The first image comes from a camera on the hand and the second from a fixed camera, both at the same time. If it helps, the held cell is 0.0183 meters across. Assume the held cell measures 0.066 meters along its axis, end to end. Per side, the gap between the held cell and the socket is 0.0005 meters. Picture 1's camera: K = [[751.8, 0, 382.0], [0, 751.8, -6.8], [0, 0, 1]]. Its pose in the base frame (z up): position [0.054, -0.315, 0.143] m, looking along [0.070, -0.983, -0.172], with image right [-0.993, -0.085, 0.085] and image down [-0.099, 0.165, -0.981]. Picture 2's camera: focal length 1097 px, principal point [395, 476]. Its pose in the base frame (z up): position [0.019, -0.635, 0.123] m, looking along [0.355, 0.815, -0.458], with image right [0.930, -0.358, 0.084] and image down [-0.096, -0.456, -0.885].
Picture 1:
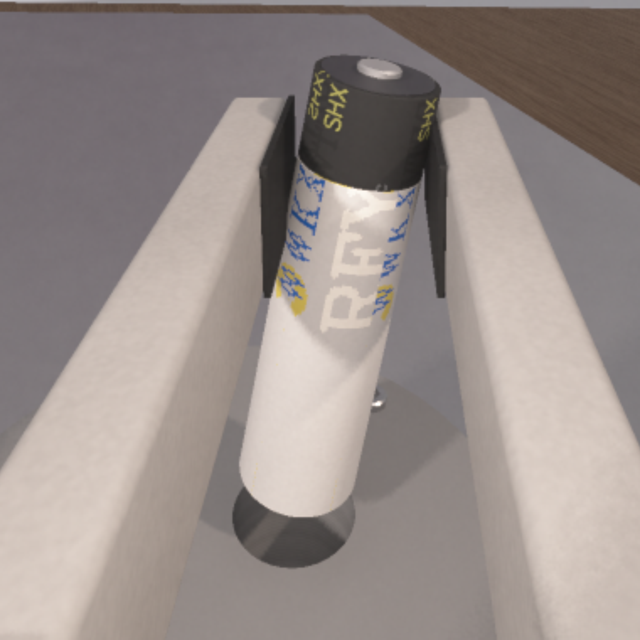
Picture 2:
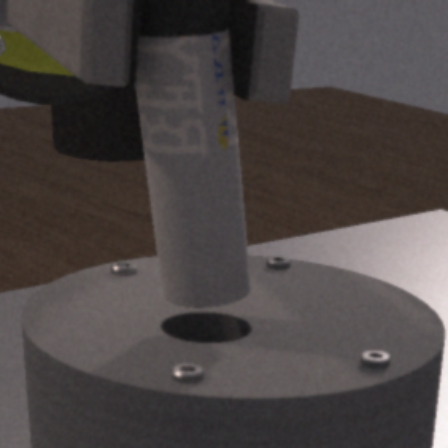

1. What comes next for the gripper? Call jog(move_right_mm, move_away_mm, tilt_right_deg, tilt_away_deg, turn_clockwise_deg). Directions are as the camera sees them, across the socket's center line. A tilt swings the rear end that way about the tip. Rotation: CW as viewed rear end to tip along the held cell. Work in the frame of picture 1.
jog(0.0, -0.3, -6, 0, 0)
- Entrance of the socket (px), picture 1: [294, 511]
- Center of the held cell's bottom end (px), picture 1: [297, 468]
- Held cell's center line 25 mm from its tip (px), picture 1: [327, 325]
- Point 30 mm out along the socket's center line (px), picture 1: [307, 339]
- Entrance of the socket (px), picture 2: [206, 327]
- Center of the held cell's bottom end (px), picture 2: [207, 293]
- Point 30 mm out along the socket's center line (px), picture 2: [207, 185]
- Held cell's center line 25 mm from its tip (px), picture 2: [194, 173]
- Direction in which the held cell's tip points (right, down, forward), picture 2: [0.02, 0.87, 0.50]
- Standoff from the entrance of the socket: 8 mm
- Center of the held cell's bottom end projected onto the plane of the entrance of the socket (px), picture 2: [207, 327]
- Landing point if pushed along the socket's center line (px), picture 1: [294, 510]
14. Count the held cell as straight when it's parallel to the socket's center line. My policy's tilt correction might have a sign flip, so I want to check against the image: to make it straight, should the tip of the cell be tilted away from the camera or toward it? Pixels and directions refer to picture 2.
The tip should be tilted toward the camera.
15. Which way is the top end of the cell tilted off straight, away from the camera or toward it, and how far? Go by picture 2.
Toward the camera, 2 degrees
